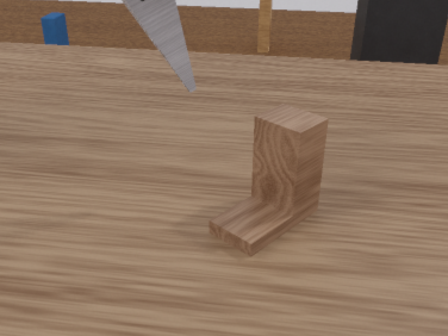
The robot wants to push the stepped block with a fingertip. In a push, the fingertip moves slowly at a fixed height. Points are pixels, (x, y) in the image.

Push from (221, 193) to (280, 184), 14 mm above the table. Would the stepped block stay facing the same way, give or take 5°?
No.
